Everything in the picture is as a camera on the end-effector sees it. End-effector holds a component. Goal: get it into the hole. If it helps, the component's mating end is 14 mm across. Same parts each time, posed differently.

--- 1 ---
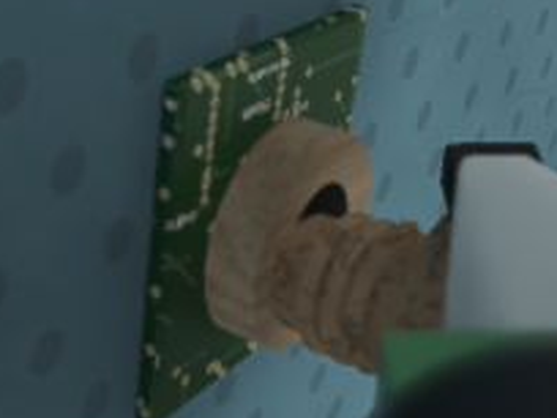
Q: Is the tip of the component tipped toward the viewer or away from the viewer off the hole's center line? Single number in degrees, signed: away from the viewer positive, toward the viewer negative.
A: 12

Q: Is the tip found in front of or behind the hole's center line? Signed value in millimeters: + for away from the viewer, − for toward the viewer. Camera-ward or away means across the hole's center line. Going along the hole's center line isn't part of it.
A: -4

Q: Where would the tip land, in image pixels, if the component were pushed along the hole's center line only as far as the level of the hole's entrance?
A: (293, 266)

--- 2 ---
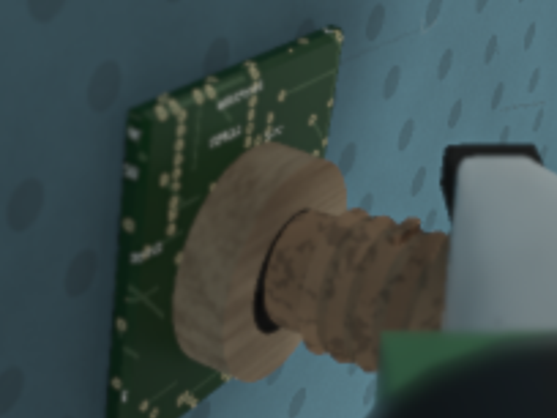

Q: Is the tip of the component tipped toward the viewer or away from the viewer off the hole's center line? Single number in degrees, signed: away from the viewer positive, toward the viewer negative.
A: 4

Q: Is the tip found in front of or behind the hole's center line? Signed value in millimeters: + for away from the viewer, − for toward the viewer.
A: -2

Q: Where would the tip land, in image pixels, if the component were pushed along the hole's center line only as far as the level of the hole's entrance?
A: (283, 262)

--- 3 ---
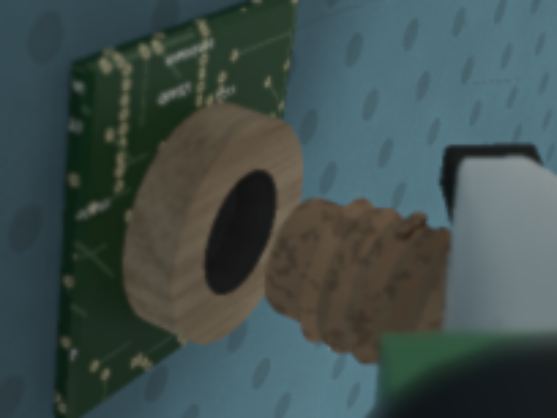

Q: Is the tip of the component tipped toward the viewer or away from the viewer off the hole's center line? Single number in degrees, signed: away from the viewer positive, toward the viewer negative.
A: 0

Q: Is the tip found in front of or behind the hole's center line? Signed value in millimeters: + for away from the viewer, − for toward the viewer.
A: 0

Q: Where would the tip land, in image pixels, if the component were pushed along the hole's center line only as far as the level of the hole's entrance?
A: (241, 232)

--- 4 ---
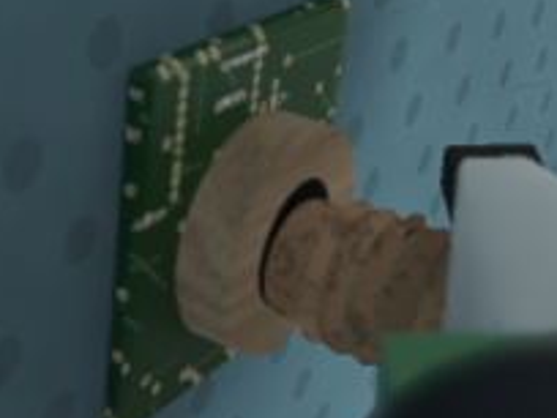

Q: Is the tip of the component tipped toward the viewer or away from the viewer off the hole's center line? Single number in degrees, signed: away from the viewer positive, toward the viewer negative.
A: 1

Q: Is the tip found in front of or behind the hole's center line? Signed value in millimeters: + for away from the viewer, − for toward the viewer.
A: 1

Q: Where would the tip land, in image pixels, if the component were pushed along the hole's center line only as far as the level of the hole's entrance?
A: (294, 254)

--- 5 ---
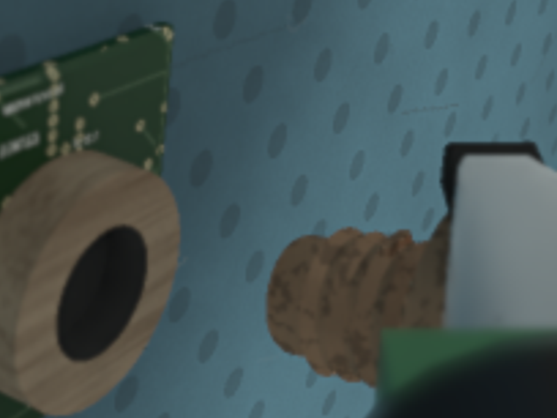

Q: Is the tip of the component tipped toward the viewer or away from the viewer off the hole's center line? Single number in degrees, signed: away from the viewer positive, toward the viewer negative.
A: 9

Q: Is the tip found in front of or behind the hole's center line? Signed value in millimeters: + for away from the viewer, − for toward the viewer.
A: 20

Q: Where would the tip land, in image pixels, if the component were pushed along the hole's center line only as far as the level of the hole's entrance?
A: (211, 258)

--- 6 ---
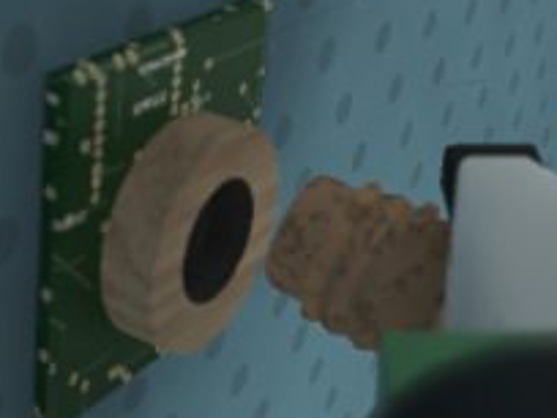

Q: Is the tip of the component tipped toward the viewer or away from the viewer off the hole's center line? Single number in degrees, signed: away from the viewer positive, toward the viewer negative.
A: -5

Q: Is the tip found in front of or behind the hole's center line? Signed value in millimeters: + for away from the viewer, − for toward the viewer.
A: -1

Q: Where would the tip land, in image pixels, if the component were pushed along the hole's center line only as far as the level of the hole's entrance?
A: (227, 204)
